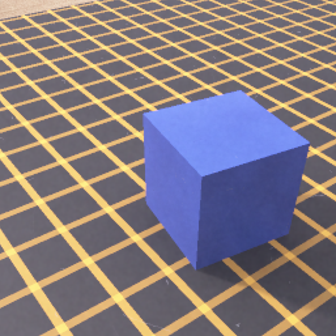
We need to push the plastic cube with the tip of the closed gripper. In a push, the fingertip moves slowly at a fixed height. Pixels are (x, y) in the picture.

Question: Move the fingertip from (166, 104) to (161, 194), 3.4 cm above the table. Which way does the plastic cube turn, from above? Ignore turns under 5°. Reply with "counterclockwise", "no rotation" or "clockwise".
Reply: counterclockwise

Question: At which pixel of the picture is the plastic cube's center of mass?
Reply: (219, 176)

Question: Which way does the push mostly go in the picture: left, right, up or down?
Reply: down
